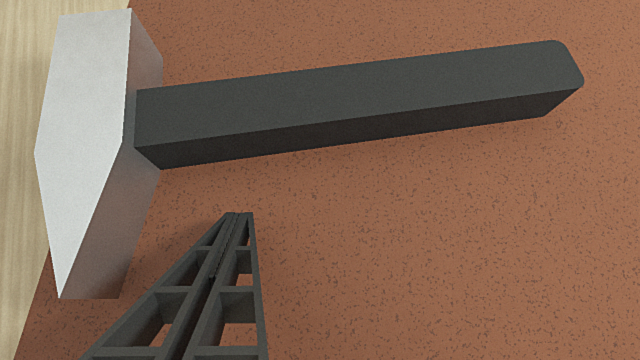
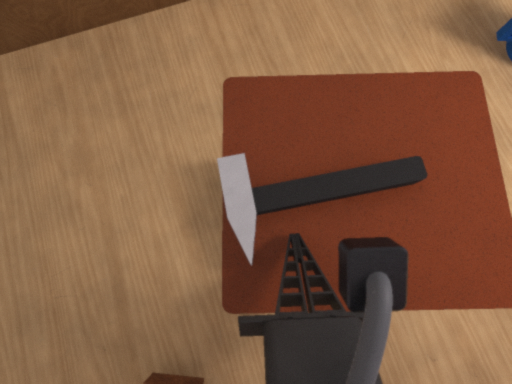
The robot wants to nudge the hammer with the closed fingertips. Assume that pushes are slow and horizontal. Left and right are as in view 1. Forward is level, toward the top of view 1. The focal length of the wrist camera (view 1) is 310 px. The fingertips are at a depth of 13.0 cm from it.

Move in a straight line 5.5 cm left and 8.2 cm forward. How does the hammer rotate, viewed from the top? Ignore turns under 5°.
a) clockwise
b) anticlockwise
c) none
b

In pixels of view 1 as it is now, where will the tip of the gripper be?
[147, 62]

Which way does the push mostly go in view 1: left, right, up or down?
up

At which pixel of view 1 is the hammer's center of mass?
[134, 121]

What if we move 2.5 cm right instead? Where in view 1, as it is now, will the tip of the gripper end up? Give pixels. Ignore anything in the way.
[300, 220]
